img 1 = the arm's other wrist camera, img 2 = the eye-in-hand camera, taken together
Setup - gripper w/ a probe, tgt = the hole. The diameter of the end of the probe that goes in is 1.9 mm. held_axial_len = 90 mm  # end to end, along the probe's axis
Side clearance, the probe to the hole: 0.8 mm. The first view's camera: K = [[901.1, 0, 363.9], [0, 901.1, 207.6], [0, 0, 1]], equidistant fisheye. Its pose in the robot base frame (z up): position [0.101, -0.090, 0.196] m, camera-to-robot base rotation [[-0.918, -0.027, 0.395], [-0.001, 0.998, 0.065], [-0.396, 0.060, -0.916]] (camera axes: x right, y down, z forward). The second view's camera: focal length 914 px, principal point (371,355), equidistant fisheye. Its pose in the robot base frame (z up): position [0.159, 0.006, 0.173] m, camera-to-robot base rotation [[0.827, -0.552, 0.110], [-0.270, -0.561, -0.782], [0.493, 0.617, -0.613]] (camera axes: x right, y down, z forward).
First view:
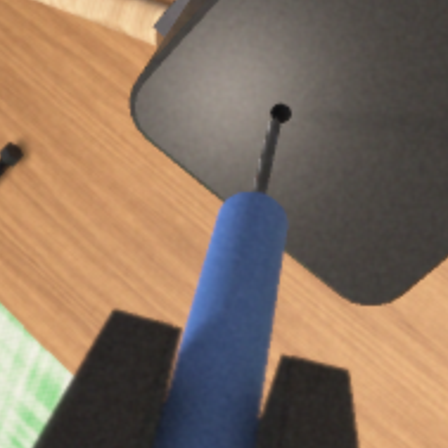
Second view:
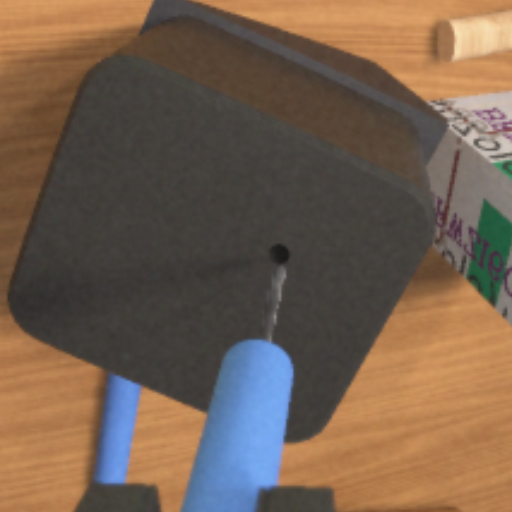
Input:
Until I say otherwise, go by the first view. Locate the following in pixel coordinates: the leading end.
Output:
(276,118)
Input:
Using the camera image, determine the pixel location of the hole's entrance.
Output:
(281,113)
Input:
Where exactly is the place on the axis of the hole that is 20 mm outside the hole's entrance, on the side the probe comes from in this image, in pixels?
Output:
(269,165)
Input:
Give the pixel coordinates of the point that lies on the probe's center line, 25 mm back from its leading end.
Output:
(260,188)
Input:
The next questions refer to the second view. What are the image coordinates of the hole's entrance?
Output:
(279,254)
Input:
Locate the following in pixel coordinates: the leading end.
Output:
(280,265)
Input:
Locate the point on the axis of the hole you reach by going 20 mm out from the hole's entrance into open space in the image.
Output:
(266,306)
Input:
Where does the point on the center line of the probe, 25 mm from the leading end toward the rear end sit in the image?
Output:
(264,336)
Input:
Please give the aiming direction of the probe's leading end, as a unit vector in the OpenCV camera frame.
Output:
[0.00, -0.48, 0.88]
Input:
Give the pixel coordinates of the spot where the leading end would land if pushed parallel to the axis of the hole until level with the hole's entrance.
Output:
(282,256)
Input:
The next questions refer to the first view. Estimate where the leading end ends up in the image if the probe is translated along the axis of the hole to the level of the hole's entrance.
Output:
(278,109)
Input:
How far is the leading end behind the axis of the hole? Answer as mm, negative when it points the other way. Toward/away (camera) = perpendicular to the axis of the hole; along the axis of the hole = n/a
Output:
-1
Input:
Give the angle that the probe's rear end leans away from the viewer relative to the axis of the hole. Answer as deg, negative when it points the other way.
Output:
0
